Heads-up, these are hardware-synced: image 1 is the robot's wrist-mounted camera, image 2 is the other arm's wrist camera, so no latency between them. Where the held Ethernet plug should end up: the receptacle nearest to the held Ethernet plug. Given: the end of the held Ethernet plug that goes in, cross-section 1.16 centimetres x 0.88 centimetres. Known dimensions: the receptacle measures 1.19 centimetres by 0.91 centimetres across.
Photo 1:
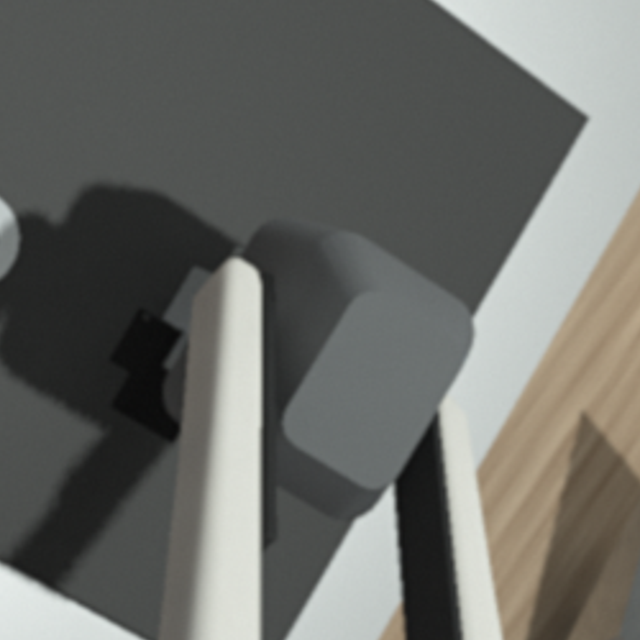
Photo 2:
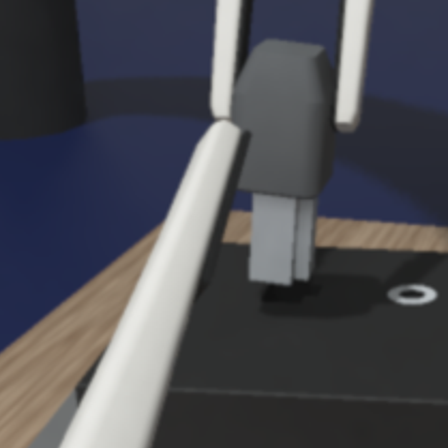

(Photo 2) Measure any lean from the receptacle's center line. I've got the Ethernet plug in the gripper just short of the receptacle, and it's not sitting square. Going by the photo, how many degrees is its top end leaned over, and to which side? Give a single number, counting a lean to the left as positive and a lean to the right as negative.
-6°
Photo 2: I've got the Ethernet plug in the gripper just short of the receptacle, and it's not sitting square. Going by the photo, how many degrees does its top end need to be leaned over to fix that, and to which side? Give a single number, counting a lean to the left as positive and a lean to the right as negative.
6°
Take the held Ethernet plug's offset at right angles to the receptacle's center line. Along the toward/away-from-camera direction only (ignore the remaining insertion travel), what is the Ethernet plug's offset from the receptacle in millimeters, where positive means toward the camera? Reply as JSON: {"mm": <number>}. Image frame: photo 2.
{"mm": 5}
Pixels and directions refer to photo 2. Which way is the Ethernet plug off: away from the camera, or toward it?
toward
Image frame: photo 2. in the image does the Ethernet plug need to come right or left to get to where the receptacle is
right
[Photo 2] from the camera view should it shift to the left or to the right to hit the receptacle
to the right
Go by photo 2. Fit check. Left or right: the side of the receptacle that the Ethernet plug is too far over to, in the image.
Left
